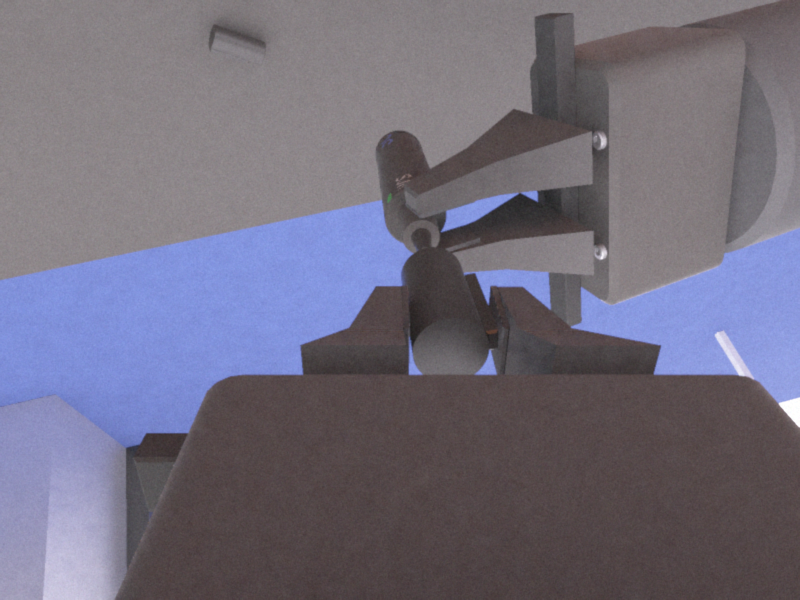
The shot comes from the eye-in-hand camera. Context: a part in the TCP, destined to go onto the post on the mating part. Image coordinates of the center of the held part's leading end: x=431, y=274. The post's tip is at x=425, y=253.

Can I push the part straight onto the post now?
Yes. It's lined up and straight, so slide it straight on.
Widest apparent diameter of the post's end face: 13 px
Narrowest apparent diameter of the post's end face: 12 px
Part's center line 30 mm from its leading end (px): x=448, y=339
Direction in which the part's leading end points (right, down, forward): [-0.07, -0.48, 0.88]

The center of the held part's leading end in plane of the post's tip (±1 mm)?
No
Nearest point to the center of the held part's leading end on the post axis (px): x=431, y=275
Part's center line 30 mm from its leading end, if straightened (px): x=449, y=340
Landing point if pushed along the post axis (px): x=425, y=252
